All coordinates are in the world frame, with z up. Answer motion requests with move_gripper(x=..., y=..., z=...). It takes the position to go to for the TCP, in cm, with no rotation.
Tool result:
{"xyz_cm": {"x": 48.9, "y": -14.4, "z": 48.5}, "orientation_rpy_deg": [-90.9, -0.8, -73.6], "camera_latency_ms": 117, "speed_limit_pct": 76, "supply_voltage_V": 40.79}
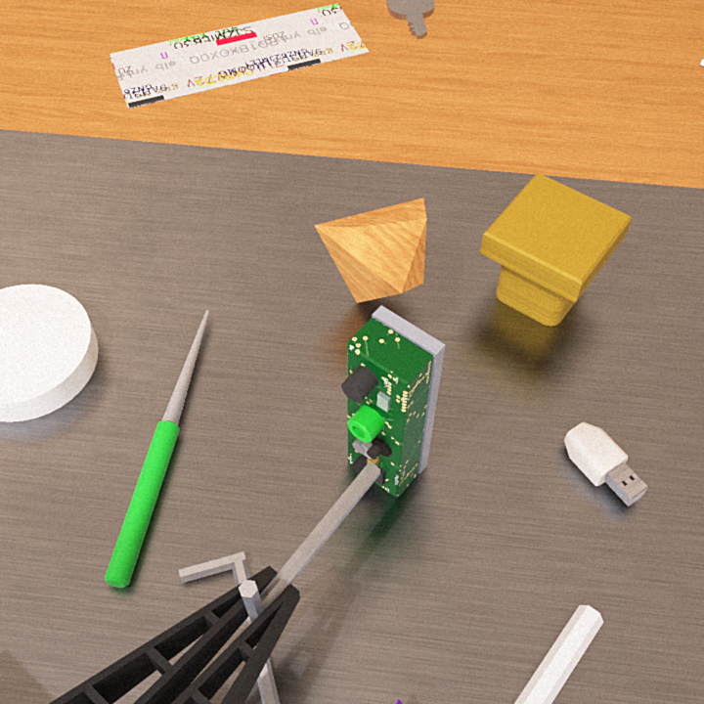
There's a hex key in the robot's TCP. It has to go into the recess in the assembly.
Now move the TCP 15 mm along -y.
move_gripper(x=48.9, y=-15.9, z=48.5)
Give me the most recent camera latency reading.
117 ms
